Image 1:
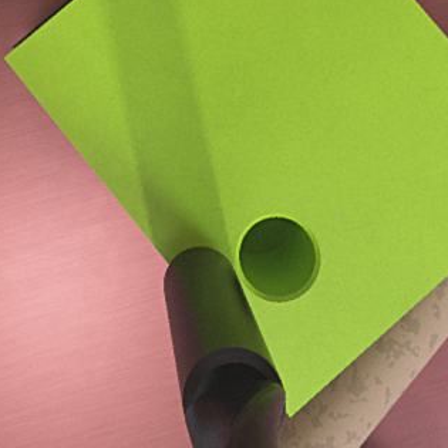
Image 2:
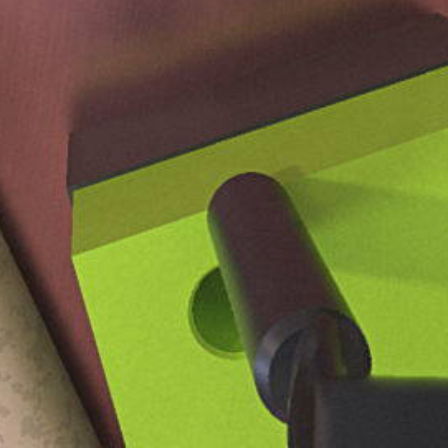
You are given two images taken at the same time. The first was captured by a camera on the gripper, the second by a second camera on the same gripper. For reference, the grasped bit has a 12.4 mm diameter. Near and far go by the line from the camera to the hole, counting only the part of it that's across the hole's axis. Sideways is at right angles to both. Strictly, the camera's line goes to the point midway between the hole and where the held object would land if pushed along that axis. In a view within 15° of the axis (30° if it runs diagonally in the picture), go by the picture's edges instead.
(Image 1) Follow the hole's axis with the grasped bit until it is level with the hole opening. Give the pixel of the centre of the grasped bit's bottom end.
(199, 282)

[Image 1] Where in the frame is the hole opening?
(278, 257)

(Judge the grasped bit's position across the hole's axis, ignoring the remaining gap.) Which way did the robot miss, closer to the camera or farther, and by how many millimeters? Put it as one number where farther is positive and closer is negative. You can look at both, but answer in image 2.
-12.3 mm

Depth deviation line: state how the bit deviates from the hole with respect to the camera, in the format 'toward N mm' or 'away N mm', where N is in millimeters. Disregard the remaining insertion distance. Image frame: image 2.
toward 12.3 mm

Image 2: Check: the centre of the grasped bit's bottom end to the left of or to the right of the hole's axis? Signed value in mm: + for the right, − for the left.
+6.2

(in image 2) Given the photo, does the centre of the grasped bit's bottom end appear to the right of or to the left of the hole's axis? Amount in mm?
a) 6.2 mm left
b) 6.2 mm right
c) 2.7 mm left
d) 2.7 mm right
b

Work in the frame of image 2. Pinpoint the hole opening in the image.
(237, 309)

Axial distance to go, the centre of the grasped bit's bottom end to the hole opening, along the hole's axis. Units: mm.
0.2 mm

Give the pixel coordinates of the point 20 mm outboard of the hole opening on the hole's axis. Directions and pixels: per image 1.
(304, 301)

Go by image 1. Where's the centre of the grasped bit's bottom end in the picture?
(200, 282)

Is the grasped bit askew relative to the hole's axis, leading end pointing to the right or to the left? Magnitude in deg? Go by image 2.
0 degrees

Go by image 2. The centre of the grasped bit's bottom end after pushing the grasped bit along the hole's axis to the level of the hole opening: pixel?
(248, 212)

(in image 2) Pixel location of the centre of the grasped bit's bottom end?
(248, 212)

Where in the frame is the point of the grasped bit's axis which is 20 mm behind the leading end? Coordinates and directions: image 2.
(275, 276)

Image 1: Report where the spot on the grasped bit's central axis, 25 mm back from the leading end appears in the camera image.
(218, 346)

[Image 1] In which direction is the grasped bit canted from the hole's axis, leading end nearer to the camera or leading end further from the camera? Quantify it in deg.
0 degrees
